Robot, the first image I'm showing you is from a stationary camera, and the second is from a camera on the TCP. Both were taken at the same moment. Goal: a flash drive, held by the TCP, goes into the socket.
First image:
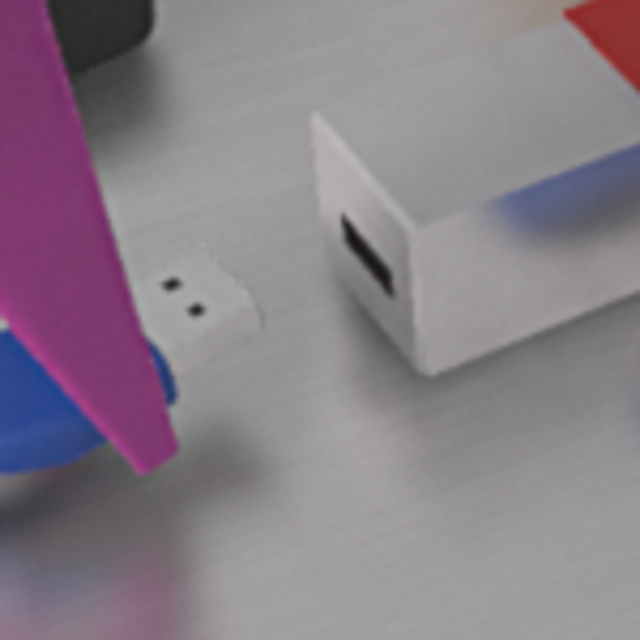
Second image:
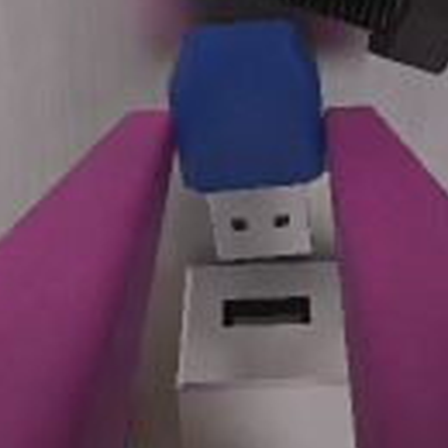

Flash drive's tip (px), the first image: (234, 286)
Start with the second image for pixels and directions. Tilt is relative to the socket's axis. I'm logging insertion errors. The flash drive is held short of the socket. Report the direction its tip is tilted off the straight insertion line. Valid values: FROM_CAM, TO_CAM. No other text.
TO_CAM
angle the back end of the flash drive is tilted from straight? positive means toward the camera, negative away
-6.8°
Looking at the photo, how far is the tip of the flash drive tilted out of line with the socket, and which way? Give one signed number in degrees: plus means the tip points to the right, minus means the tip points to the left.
4.4°
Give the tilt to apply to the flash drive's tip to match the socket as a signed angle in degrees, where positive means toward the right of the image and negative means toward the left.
-4.4°
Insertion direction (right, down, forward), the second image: [-0.02, 0.83, 0.56]
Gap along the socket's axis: 16 mm
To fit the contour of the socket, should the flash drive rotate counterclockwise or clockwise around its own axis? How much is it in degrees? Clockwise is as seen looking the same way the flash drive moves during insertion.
0.1° counterclockwise
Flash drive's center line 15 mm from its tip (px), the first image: (111, 354)
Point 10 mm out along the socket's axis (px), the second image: (265, 261)
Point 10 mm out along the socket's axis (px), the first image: (285, 288)
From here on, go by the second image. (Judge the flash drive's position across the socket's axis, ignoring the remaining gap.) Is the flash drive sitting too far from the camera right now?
No
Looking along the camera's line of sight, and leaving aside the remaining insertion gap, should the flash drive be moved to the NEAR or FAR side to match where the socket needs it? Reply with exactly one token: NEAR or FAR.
FAR
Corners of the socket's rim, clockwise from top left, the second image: (223, 299), (310, 296), (311, 323), (221, 326)
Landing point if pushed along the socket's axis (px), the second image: (268, 327)
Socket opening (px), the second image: (266, 311)
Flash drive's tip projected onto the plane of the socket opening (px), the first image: (365, 236)
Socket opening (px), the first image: (367, 256)
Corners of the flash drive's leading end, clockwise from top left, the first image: (202, 243), (258, 301), (266, 329), (209, 272)
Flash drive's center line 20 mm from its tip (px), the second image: (248, 116)
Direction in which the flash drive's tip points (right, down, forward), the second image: [0.07, 0.88, 0.46]
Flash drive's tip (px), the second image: (265, 246)
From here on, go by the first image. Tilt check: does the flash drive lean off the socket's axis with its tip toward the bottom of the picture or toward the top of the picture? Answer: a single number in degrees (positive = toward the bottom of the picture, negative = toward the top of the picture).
-8.0
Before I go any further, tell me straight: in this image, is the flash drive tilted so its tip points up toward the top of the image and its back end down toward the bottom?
Yes
